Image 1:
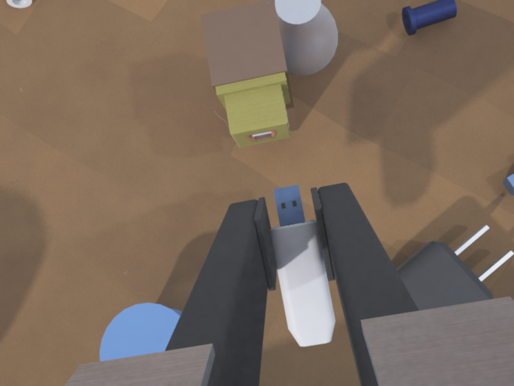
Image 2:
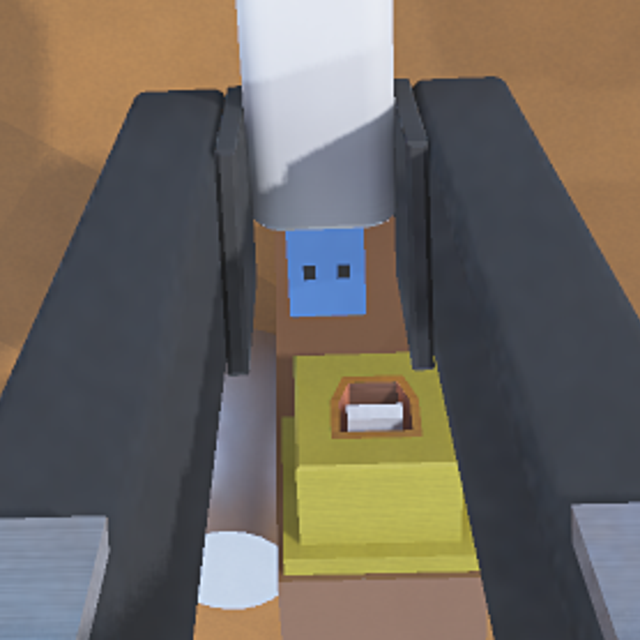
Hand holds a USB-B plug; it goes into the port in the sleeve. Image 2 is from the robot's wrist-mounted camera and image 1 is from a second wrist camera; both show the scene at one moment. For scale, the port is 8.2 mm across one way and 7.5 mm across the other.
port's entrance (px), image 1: [262, 136]
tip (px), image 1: [286, 187]
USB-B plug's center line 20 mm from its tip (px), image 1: [297, 248]
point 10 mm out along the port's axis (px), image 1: [267, 165]
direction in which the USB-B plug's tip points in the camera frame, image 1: [-0.18, -0.98, 0.03]
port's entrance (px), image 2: [374, 406]
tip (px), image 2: [327, 297]
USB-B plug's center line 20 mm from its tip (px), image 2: [320, 134]
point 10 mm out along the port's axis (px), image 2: [373, 343]
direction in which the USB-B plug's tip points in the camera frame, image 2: [0.07, 0.89, 0.45]
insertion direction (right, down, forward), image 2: [0.08, 0.82, 0.57]
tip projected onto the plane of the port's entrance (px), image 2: [333, 417]
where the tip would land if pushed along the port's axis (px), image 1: [276, 132]

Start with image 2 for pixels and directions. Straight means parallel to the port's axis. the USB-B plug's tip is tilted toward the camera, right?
yes

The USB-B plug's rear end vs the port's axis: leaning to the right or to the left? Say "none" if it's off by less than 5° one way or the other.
none

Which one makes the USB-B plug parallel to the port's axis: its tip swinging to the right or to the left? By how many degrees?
0°

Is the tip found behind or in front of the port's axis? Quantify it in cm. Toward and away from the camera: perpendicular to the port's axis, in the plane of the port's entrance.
in front, 0.15 cm

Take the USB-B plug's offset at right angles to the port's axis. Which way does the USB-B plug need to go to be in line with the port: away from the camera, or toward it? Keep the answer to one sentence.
It needs to go away from the camera.

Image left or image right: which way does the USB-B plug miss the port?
Image left

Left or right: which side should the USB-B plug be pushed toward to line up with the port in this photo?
right

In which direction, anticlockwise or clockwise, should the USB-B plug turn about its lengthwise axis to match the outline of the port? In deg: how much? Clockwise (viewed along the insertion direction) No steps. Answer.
0°

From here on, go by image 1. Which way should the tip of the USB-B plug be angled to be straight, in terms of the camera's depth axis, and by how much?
Away from the camera, 8°
